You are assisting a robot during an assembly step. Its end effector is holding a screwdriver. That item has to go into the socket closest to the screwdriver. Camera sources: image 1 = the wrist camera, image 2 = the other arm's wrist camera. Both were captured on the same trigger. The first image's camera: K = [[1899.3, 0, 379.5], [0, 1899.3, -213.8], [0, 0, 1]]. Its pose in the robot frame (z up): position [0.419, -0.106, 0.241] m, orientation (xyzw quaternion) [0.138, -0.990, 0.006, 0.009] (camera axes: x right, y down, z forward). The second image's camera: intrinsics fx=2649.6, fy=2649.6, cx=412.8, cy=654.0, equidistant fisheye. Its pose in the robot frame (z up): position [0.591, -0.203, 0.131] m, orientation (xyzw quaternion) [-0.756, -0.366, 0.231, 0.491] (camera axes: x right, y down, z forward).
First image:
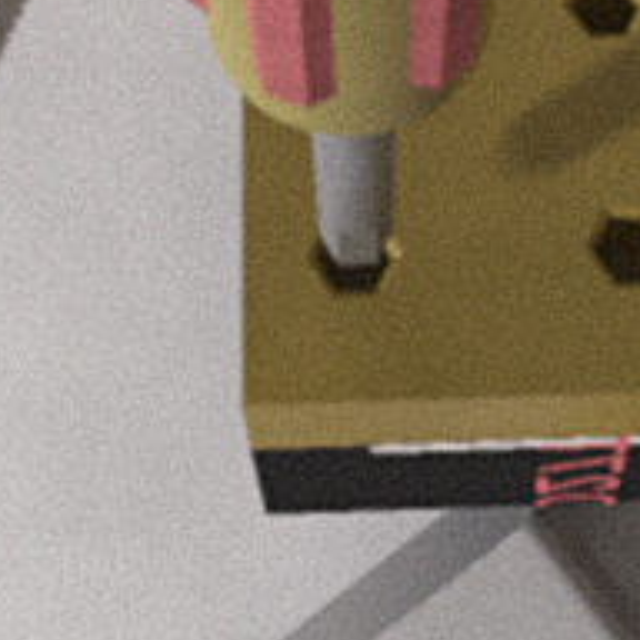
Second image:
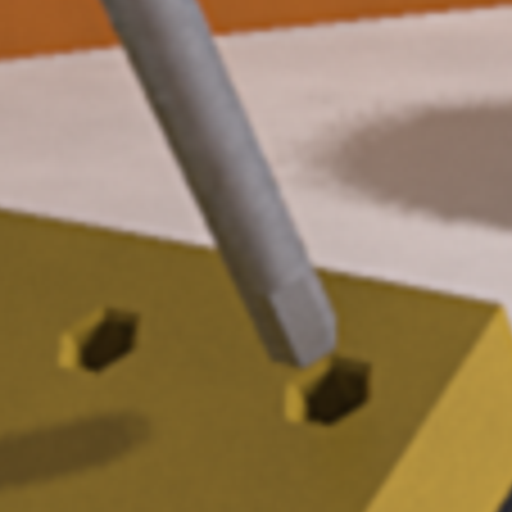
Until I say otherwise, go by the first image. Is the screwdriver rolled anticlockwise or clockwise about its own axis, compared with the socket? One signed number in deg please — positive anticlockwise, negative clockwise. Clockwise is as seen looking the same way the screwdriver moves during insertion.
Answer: 0

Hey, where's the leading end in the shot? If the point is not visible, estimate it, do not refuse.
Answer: [356, 234]

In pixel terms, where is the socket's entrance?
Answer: [354, 255]

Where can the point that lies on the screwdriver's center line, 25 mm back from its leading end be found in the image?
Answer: [353, 136]

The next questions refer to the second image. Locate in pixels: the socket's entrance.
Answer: [328, 390]

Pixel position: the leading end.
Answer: [305, 343]

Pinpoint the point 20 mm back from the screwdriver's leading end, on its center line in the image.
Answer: [232, 184]

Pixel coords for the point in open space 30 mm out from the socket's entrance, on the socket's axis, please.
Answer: [221, 153]

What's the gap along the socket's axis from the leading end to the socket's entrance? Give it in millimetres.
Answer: 6 mm

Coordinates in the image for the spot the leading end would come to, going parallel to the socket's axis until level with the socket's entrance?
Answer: [326, 390]

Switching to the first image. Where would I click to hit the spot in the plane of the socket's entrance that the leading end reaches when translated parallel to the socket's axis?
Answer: [357, 255]
